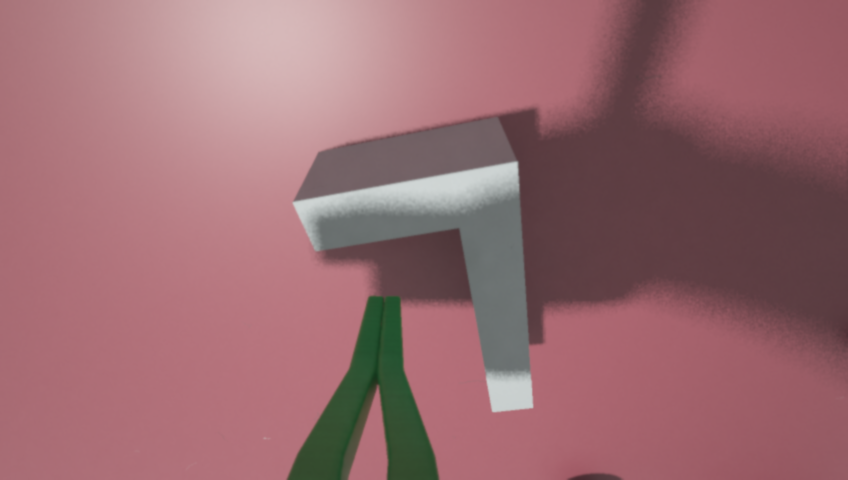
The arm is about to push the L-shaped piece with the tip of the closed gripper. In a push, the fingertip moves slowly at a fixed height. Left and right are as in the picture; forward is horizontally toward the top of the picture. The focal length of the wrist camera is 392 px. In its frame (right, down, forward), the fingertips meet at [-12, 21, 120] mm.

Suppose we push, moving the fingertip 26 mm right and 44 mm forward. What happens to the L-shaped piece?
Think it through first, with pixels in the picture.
The push goes from [384, 307] to [482, 178].
In the picture, it goes mostly up.
The center of mass is at [468, 263]. Projected to the push's height, it's at [471, 285].
The push's line passes left of the center of mass.
Pushing up, left of the center of mass, turns it clockwise.
Answer: It slides, and turns clockwise by about 15° (seen from above).
